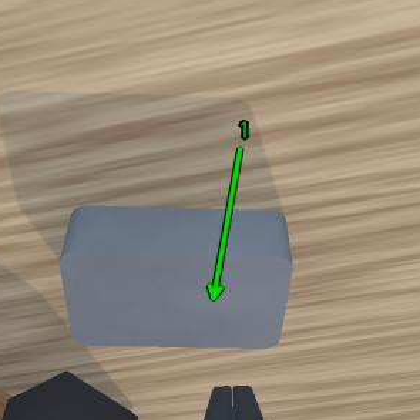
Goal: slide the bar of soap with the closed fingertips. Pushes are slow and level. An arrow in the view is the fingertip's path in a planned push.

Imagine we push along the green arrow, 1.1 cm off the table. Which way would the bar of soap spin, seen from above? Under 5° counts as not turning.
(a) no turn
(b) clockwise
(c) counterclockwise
b
